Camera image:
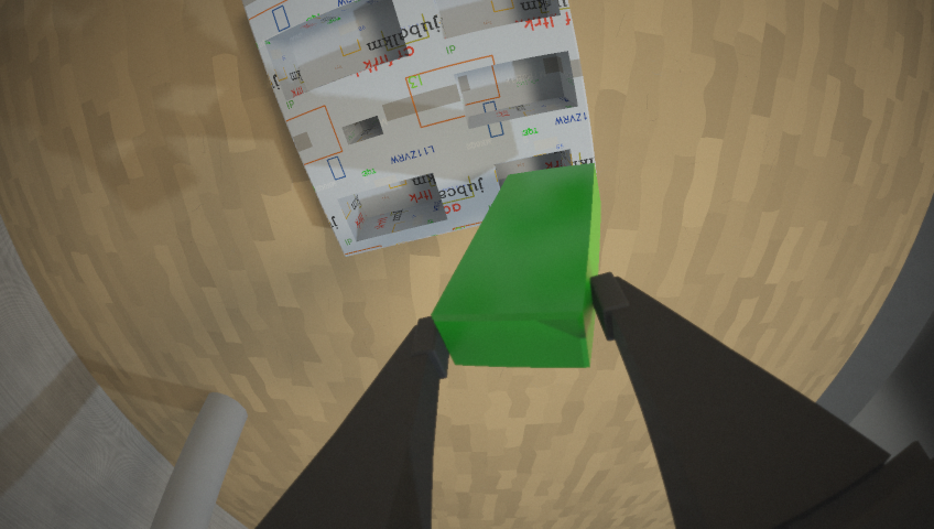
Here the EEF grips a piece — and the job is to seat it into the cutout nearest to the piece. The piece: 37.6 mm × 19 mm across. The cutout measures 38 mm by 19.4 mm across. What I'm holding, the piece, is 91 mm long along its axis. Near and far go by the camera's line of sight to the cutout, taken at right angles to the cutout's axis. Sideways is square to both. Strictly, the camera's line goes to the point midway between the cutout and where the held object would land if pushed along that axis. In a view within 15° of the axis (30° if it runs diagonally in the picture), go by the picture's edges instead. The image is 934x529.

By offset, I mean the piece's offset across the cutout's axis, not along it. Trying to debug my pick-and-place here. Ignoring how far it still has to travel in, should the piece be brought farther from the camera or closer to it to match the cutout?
Farther
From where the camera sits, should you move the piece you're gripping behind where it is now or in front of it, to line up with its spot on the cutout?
Behind
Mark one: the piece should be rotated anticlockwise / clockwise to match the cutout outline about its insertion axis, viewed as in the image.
clockwise
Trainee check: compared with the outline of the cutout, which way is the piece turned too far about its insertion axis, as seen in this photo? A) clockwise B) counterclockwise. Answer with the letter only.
B
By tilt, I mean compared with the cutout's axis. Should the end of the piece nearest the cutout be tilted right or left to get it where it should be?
left
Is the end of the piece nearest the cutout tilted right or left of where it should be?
right
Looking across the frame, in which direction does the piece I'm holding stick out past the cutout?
To the right.
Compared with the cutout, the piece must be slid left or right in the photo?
Left
